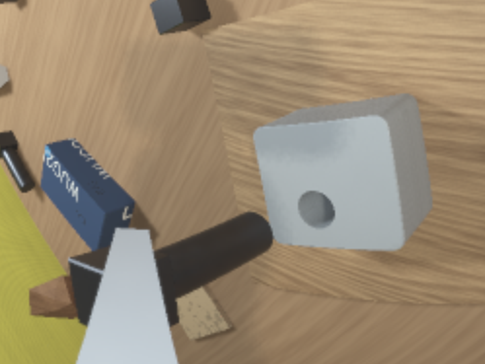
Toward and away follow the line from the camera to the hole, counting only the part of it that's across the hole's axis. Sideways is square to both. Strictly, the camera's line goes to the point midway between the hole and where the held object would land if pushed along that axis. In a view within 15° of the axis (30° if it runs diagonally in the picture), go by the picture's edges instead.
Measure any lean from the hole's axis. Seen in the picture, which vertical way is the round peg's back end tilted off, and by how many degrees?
Up, 3°
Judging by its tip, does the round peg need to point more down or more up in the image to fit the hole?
up
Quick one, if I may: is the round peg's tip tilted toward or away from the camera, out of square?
Away
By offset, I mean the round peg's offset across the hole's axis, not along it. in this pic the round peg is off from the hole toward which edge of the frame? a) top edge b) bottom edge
a
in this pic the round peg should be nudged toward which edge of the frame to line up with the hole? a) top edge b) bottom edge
b
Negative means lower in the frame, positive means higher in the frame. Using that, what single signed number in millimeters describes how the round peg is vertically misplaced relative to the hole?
+5.3 mm
